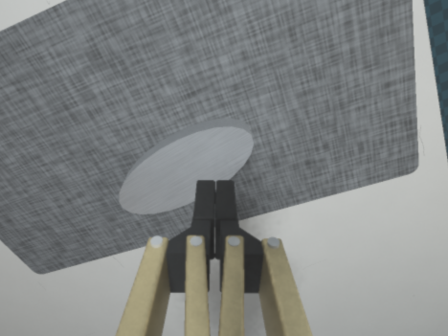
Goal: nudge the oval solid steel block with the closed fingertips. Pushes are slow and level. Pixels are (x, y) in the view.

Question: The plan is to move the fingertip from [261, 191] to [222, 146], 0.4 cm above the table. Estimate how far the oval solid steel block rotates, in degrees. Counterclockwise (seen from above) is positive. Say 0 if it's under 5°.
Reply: 24
